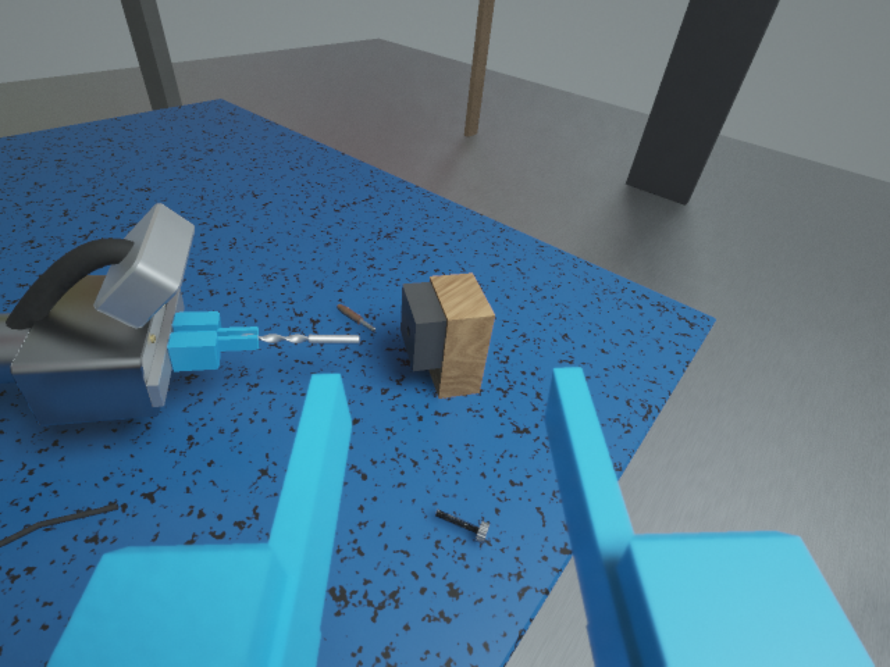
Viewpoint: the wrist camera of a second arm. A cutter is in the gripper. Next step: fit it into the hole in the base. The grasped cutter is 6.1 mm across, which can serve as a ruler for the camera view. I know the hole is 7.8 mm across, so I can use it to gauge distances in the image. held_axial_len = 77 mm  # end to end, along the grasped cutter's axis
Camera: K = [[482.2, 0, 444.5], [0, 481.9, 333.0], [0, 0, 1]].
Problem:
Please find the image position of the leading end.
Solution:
x=359, y=339
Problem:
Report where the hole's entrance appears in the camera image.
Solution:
x=408, y=331
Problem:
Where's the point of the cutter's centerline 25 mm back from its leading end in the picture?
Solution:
x=322, y=339
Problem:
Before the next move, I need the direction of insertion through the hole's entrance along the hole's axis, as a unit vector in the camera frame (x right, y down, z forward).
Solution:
[0.96, -0.11, 0.25]
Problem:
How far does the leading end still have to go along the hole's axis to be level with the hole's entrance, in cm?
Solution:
3.54 cm
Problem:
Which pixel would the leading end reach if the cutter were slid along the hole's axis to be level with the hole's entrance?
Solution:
x=408, y=334
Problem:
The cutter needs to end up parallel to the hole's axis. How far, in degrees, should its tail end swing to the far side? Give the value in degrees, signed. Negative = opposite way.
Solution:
6
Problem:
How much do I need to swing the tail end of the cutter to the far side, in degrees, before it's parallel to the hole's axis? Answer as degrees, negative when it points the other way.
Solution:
6
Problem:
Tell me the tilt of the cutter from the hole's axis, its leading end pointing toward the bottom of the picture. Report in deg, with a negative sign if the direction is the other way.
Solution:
7
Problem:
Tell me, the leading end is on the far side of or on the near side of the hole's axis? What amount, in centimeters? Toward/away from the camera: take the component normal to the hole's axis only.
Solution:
Hard to tell from this view: somewhere between 1.50 cm to the near side and 0.80 cm to the far side. I'd look again from closer, or from another side.
